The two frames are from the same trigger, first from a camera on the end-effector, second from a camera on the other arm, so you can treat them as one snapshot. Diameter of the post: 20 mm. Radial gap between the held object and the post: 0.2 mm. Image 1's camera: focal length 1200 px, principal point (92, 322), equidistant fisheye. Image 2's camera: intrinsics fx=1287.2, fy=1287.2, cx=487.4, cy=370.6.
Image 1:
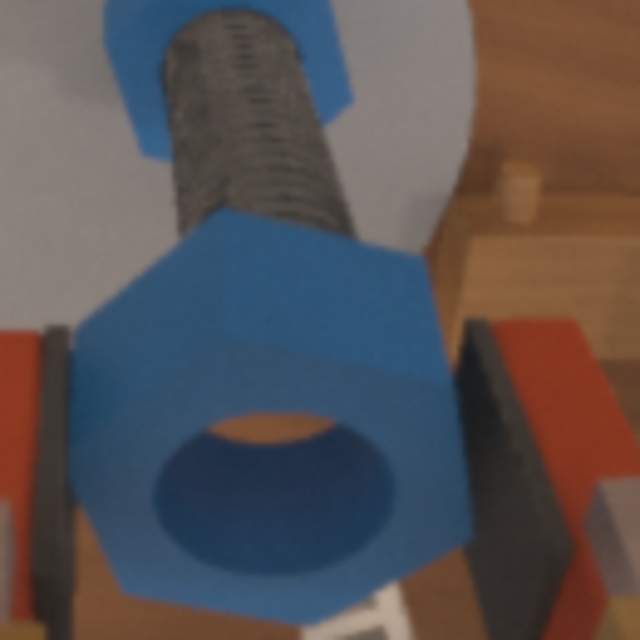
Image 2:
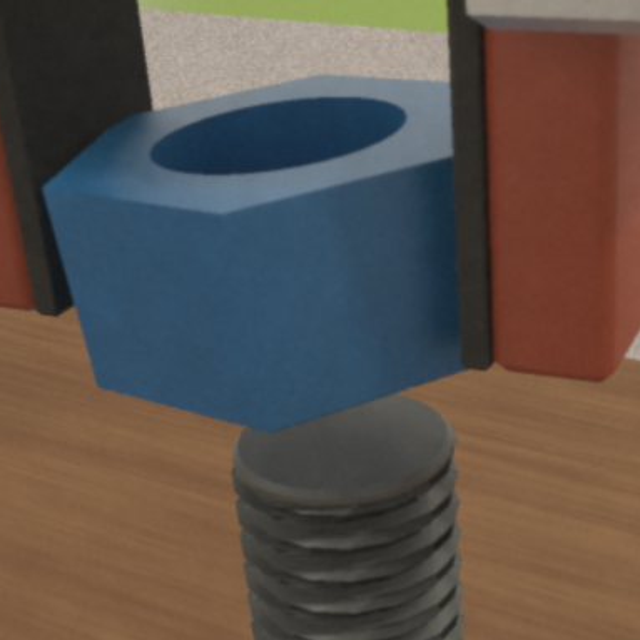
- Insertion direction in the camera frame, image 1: [0.01, -0.60, 0.80]
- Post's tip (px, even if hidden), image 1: (281, 316)
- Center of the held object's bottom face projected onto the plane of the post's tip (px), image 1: (258, 306)
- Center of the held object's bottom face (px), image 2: (315, 326)
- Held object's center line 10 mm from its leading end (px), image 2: (294, 216)
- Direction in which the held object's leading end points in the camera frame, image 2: [0.11, 0.89, 0.45]
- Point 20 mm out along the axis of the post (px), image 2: (323, 216)

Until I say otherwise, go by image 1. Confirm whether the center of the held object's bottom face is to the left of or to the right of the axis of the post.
Left
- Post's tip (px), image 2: (343, 436)
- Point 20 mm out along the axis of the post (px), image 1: (307, 451)
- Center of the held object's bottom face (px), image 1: (269, 365)
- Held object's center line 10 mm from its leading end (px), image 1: (272, 441)

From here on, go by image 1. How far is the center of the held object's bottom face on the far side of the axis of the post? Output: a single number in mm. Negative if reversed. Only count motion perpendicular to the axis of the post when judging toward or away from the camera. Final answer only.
-1.8

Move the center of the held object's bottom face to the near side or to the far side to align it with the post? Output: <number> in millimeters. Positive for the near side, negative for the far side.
-1.8
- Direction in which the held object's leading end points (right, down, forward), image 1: [0.08, -0.63, 0.77]

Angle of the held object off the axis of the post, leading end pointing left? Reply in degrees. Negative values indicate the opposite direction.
-4
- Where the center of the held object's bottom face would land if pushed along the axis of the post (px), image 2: (324, 426)

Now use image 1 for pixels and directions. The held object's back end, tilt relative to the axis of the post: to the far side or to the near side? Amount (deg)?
2 degrees to the far side

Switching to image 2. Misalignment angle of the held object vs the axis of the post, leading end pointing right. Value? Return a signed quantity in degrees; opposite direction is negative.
5
